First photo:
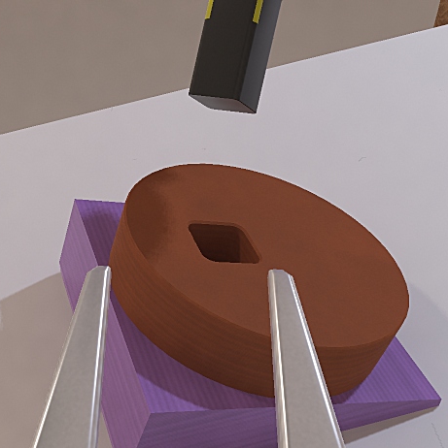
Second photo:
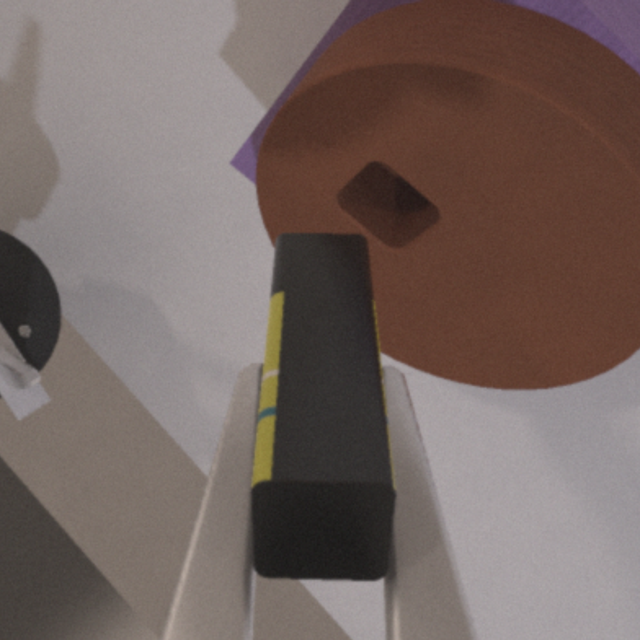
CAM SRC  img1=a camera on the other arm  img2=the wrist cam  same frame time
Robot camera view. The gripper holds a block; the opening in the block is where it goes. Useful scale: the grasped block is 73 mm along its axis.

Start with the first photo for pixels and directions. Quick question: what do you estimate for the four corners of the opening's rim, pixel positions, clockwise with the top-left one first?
(185, 220), (240, 224), (264, 262), (206, 260)
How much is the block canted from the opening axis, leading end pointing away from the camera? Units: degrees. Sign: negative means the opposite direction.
-32
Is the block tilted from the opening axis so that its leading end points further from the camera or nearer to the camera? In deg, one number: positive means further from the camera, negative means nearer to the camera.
-32
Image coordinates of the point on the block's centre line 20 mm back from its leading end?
(236, 43)
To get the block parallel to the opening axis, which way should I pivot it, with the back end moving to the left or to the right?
Right
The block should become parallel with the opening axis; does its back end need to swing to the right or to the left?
Right
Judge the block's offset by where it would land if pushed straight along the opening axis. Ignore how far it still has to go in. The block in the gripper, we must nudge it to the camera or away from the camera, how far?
To the camera, 11.4 mm.
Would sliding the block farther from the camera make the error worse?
Yes
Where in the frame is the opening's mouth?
(224, 241)
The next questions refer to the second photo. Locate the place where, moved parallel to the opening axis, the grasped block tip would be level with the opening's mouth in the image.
(400, 146)
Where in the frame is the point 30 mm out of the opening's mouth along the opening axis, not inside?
(333, 294)
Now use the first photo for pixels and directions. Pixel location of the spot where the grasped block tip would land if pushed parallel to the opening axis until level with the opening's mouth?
(185, 209)
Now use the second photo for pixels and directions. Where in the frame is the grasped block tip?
(320, 274)
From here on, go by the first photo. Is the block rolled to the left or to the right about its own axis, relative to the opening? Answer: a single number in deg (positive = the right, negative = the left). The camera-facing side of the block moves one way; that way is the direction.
35
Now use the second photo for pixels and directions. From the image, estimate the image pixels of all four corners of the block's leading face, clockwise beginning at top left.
(275, 231), (368, 233), (363, 314), (275, 312)
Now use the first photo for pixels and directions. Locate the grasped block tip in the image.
(222, 104)
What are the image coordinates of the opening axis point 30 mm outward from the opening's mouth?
(254, 167)
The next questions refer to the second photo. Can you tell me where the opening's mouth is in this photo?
(385, 209)
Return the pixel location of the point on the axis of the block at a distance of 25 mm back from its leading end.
(321, 340)
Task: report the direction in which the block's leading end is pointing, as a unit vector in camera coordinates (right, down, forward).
[0.03, -0.58, 0.81]
